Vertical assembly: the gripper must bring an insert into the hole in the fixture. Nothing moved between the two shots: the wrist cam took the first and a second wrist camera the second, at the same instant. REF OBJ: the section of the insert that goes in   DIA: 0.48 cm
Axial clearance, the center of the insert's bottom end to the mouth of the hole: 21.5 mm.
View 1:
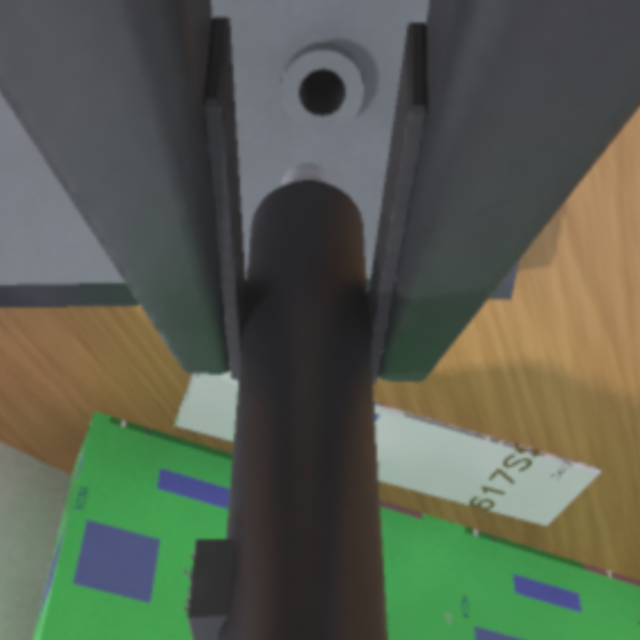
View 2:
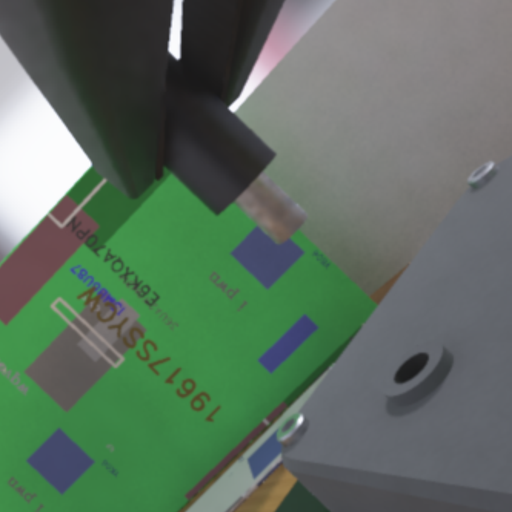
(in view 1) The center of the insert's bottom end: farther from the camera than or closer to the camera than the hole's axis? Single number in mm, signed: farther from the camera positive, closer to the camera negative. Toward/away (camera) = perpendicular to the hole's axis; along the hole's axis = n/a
-2
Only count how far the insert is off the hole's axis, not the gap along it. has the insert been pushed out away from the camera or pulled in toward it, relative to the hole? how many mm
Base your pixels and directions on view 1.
pulled in toward the camera, 2 mm
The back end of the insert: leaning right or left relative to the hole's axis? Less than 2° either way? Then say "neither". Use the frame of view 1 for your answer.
neither
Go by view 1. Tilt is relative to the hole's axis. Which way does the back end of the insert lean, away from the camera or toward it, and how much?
Toward the camera, 2 degrees.
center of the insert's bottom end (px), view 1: (307, 186)
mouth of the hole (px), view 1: (322, 93)
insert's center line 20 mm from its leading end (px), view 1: (306, 327)
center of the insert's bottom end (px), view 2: (292, 230)
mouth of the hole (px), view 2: (411, 368)
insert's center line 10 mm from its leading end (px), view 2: (229, 169)
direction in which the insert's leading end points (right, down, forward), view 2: [0.73, 0.68, 0.04]
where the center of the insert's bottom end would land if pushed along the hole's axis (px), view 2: (428, 360)
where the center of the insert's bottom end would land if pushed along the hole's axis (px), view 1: (313, 70)
